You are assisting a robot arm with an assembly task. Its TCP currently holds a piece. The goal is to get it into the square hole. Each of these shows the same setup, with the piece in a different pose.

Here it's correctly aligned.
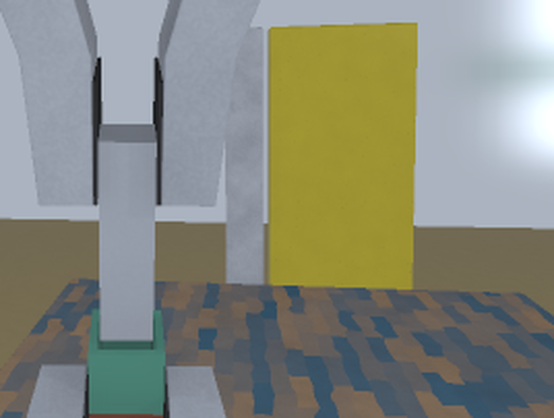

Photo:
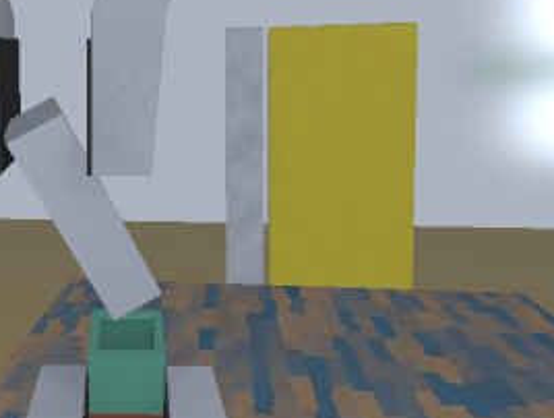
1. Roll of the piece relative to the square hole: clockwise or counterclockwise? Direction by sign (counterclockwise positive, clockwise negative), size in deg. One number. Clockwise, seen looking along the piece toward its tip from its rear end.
+14

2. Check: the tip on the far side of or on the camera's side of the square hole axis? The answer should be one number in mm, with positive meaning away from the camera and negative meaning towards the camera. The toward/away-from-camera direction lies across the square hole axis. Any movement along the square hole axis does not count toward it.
-2.0

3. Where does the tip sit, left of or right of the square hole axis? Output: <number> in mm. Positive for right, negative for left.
+0.8

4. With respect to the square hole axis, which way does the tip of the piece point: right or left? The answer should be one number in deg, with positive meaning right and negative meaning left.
+25

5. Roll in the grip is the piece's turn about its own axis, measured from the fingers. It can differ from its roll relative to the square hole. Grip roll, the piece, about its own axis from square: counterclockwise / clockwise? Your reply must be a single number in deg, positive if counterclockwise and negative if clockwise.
+16
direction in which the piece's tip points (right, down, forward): [0.42, 0.81, 0.41]

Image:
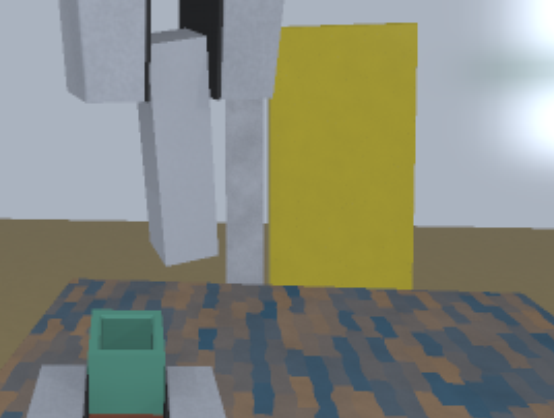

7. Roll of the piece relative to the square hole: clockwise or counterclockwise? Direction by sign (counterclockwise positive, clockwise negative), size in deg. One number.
+14

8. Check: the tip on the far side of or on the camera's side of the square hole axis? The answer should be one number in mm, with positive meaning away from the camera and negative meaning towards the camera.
-0.5

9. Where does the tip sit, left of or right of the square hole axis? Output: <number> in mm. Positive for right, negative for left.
+10.1

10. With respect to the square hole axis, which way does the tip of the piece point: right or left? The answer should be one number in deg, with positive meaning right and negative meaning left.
+6

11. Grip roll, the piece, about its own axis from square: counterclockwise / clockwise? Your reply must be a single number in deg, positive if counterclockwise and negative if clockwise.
0
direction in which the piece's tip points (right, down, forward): [0.10, 0.94, 0.32]

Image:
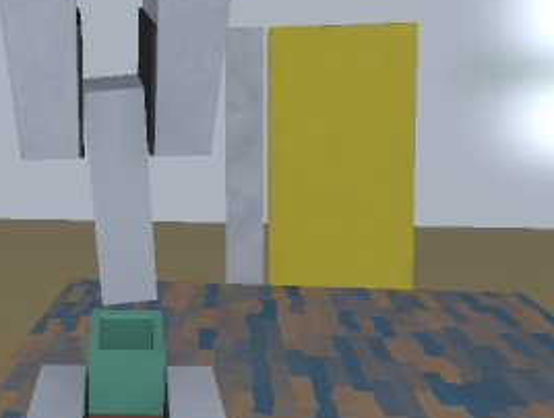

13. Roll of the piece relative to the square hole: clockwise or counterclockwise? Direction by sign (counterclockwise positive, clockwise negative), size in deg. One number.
+5

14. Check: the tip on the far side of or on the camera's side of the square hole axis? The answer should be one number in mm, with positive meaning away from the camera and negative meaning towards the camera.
-2.0

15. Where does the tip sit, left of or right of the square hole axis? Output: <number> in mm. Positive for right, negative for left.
+0.1

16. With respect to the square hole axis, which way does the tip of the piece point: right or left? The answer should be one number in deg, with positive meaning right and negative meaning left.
+4

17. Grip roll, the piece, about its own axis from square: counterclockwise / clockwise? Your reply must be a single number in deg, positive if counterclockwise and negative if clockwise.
0
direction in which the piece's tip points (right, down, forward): [0.07, 0.95, 0.32]

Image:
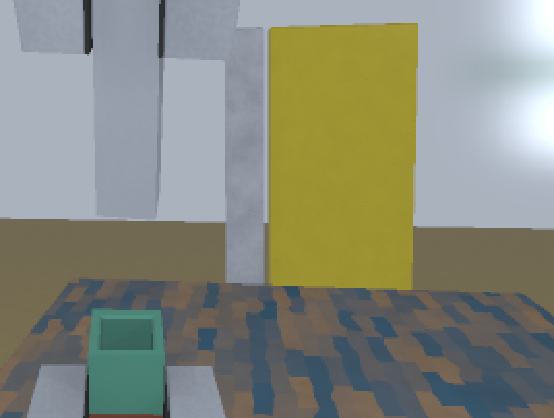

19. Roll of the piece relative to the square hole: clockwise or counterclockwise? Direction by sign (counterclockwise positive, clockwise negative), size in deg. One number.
-7

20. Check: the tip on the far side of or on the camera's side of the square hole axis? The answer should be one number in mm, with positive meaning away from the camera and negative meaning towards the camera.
-5.3

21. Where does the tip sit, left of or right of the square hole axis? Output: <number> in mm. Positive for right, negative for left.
+0.4

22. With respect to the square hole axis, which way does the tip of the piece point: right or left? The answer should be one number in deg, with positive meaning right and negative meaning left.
0
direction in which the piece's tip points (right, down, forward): [0.00, 0.90, 0.43]

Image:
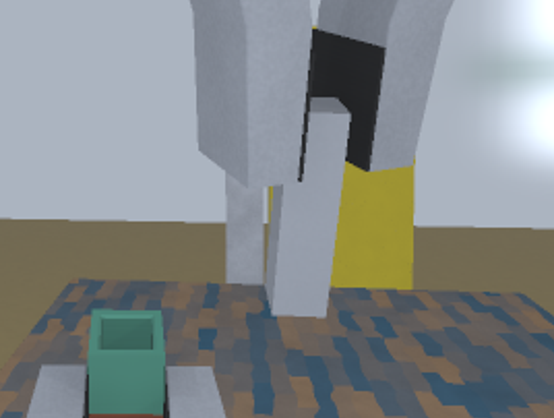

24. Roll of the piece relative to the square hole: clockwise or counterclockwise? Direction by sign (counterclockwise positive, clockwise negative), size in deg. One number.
-4

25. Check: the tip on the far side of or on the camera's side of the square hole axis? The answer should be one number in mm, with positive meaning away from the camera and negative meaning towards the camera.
+5.2

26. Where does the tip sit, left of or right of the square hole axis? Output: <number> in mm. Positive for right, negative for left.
+30.8

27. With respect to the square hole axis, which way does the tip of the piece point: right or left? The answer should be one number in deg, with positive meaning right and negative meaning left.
0

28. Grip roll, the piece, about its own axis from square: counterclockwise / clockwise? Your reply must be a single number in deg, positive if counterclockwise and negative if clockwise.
-23
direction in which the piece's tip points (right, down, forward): [0.00, 0.95, 0.32]

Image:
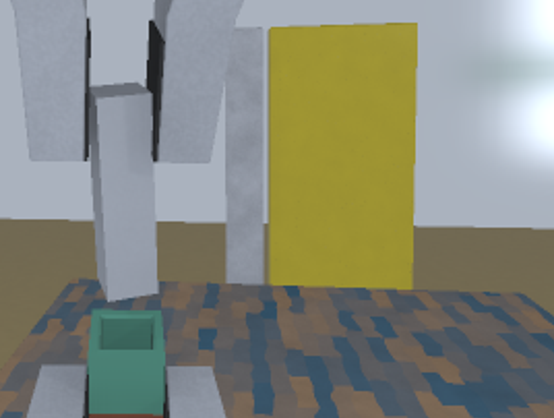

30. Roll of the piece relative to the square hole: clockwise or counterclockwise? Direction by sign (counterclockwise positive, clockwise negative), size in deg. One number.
+14

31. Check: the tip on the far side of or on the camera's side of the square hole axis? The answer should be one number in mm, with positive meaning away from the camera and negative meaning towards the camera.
+3.8

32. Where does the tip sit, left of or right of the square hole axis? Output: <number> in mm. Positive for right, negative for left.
0.0

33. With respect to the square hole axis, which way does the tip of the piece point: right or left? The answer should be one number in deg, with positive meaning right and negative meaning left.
+3

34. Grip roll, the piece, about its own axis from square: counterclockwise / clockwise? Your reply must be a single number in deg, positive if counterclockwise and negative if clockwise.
+10
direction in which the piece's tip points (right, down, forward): [0.04, 0.96, 0.29]

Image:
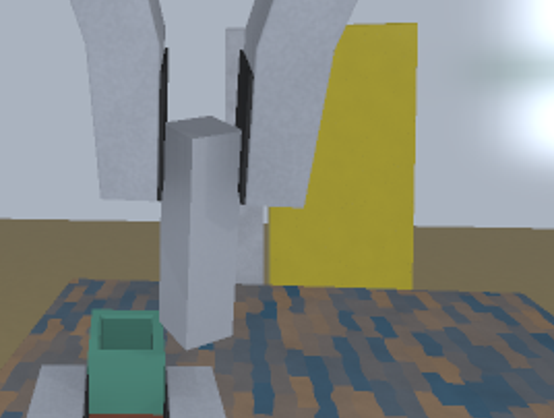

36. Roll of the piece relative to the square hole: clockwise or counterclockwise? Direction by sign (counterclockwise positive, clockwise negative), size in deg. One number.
+26

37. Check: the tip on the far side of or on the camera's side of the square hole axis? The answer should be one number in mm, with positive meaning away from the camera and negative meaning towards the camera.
-3.7

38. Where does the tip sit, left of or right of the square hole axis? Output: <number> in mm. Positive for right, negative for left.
+12.6

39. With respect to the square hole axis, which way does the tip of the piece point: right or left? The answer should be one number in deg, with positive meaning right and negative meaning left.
0

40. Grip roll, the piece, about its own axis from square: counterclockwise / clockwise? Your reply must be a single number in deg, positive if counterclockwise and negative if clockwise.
+31
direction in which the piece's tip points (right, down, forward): [0.00, 0.95, 0.31]
